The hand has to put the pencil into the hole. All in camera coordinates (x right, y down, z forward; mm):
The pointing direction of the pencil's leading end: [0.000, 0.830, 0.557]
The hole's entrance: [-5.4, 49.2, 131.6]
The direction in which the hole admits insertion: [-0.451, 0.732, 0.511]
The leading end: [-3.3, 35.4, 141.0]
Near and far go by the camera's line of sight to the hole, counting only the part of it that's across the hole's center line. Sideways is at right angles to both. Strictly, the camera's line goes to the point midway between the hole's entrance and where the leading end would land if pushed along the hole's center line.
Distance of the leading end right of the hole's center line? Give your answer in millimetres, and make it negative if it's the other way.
-8.1

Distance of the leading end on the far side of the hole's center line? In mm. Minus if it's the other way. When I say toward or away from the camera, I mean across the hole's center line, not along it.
13.3

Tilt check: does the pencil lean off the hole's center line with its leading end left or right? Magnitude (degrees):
24° right
